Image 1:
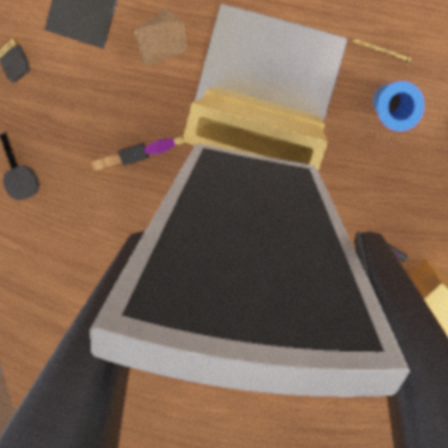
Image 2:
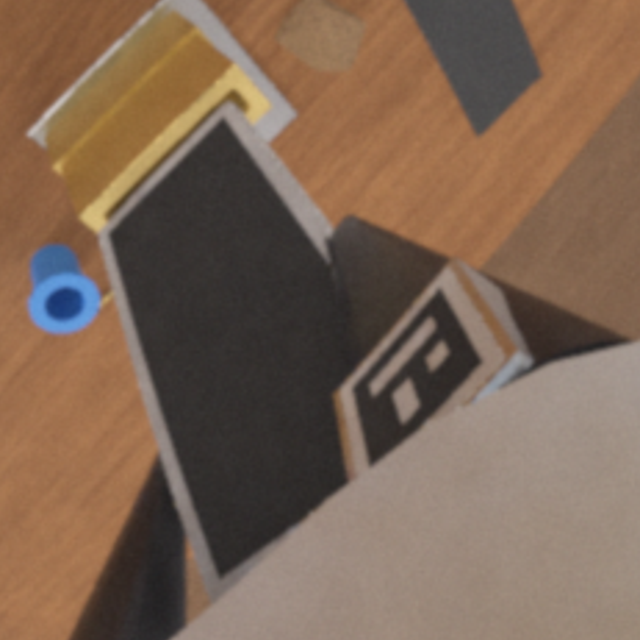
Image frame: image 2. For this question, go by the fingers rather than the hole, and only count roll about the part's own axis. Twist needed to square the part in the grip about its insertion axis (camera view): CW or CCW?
CCW

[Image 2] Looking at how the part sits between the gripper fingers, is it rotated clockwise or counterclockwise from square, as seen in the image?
Clockwise

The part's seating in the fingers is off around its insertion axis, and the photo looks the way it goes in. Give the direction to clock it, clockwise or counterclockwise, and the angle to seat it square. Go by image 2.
counterclockwise, 12°

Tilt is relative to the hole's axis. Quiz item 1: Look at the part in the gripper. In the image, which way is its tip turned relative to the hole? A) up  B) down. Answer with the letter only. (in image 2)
A

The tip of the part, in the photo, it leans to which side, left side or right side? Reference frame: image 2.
right

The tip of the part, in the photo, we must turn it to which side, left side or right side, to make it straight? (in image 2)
left

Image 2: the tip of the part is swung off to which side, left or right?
right

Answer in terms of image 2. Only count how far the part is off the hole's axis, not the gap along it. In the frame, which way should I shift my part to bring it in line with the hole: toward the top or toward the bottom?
bottom

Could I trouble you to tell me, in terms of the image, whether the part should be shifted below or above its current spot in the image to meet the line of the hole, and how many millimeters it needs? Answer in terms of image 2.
Below, 2.9 mm

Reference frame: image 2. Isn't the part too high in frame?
Yes

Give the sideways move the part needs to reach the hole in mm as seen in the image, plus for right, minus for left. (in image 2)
+6.3 mm

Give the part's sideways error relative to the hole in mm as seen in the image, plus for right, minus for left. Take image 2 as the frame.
-6.3 mm

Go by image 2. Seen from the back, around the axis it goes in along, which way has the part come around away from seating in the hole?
Counterclockwise

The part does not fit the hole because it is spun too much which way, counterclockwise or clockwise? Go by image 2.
counterclockwise

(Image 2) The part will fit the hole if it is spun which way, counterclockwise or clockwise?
clockwise
